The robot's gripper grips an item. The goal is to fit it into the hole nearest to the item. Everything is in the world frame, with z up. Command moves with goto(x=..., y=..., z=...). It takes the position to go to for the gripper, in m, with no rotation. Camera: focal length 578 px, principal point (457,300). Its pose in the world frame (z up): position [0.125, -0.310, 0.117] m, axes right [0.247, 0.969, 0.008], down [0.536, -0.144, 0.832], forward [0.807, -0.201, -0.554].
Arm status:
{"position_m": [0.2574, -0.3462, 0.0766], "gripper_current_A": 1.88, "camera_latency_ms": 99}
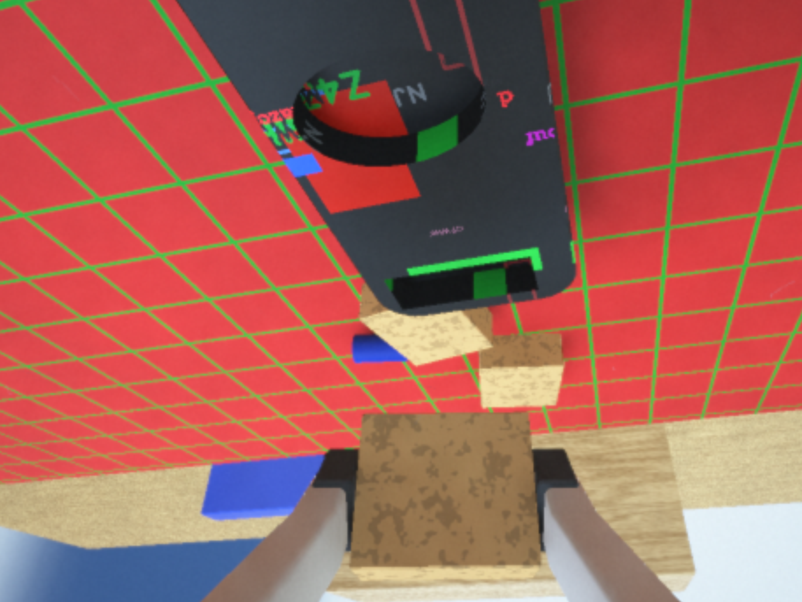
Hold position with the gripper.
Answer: goto(x=0.2574, y=-0.3462, z=0.0766)
